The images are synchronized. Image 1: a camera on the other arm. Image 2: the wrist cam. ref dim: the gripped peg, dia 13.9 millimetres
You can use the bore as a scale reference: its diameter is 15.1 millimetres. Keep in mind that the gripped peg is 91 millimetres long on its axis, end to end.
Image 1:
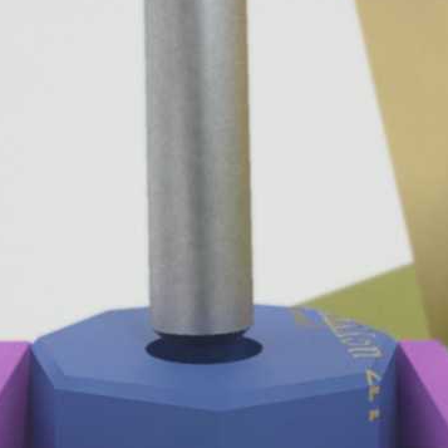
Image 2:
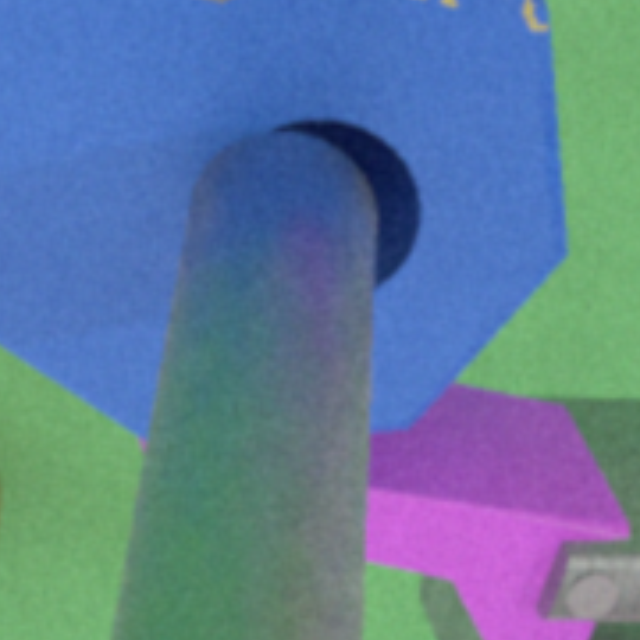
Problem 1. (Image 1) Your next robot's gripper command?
Tilt the gripped peg's back end 2° towards the camera, pivoting on its tip. Move the gripped peg 0.0028 m towards the camera. Then push it straight in.
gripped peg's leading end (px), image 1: (202,338)
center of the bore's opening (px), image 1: (204,347)
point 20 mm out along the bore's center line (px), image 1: (203,191)
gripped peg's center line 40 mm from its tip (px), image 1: (196,39)
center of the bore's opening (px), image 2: (321,213)
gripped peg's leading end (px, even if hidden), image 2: (284,208)
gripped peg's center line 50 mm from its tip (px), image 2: (248,548)
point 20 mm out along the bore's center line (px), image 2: (324,328)
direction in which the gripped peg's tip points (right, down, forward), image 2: [-0.05, -0.52, 0.85]
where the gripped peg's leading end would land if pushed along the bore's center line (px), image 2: (284,206)
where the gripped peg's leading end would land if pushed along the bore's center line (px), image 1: (202,341)
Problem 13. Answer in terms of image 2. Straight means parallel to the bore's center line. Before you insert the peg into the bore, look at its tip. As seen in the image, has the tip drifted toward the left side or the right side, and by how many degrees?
The right side, 2 degrees
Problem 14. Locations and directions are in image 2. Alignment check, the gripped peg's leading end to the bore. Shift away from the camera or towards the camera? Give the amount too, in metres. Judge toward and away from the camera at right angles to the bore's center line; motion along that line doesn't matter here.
away, 0.0005 m
